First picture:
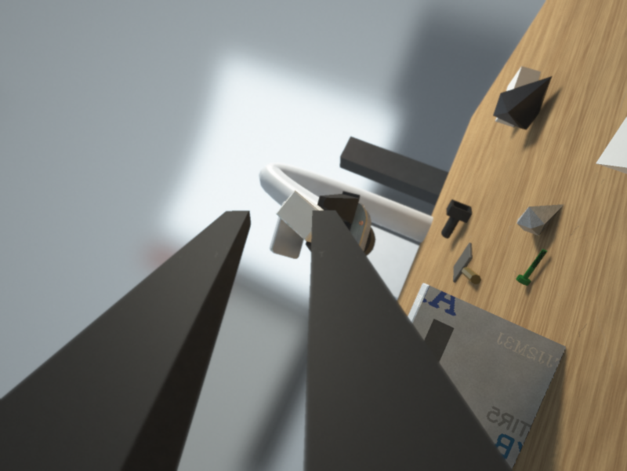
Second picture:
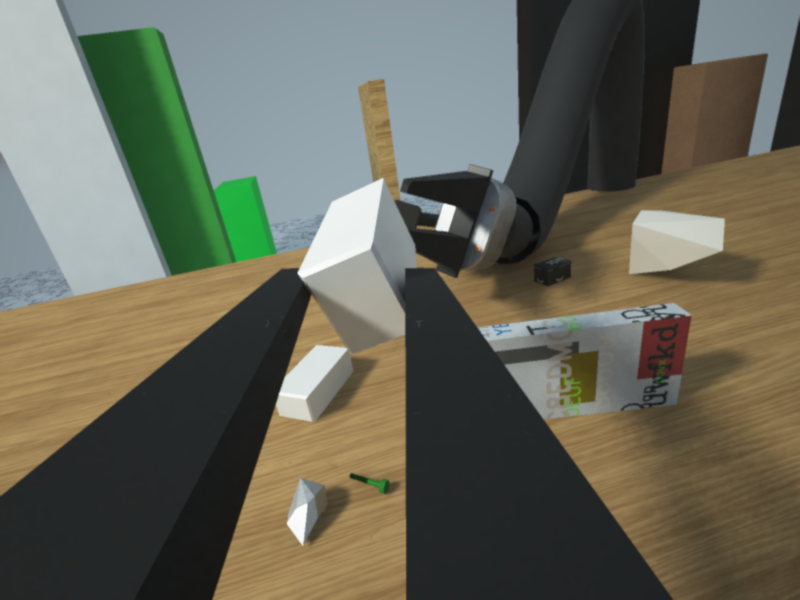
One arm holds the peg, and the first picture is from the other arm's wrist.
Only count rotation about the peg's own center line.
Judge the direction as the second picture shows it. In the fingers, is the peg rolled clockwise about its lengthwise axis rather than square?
No
